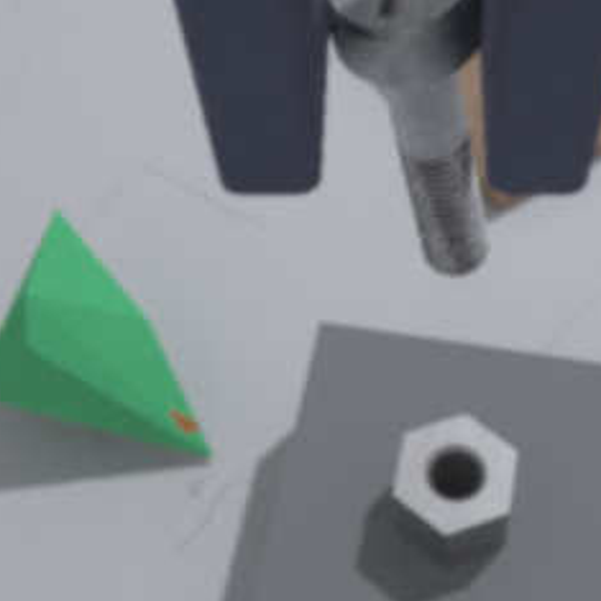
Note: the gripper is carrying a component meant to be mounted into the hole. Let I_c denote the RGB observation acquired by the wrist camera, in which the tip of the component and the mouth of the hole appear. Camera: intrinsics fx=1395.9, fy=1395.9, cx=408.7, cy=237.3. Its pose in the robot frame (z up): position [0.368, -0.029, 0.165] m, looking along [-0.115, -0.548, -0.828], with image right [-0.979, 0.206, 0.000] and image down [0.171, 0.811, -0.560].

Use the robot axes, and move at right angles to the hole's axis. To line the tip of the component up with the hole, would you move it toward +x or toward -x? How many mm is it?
2.0 mm -x
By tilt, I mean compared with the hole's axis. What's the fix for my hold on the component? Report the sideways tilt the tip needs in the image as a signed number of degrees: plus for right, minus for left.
-8°
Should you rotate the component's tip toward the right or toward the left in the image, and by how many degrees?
Toward the left, 8°
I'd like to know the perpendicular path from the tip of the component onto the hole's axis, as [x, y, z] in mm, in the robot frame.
[-2.0, -3.3, 0.0]
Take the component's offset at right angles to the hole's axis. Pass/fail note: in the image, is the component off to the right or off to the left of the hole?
Off to the left
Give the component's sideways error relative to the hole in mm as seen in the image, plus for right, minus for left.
-1.1 mm
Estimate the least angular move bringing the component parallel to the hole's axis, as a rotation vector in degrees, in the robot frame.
[-2, -8, 0]
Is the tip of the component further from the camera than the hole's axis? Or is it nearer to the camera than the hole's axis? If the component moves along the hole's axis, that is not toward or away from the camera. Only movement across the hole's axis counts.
Nearer
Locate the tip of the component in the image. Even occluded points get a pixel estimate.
(456, 251)
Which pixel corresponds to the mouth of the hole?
(455, 472)
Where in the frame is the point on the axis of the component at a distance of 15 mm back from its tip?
(430, 127)
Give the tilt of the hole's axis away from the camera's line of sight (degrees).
25
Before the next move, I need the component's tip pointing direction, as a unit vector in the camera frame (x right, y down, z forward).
[0.14, 0.56, 0.82]
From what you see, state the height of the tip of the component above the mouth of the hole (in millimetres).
47.7
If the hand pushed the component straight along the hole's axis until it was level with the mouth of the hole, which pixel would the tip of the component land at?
(443, 505)
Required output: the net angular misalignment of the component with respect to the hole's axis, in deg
8
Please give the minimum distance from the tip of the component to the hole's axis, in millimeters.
3.9
